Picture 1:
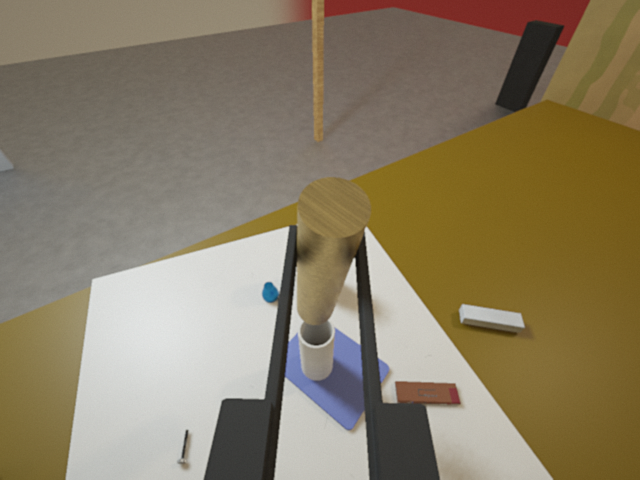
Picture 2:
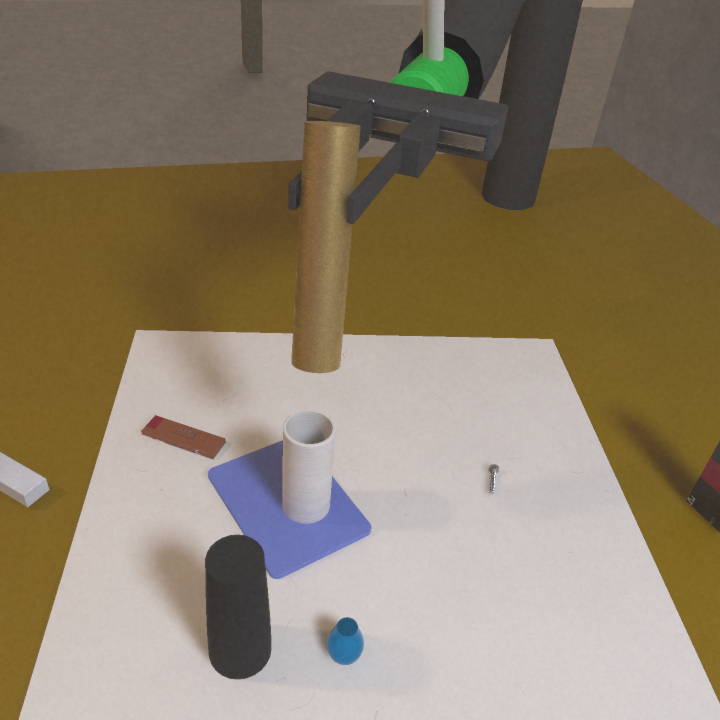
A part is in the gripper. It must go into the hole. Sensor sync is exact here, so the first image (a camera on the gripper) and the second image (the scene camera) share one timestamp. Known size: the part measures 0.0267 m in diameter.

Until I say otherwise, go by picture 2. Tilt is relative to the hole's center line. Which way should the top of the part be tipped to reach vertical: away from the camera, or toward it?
toward

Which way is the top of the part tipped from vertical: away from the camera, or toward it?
away

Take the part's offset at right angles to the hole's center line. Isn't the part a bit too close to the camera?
No

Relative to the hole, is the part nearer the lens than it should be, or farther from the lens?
Farther

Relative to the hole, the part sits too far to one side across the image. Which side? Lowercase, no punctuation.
right

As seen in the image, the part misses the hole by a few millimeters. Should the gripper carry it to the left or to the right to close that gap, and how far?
To the left, 2.0 mm
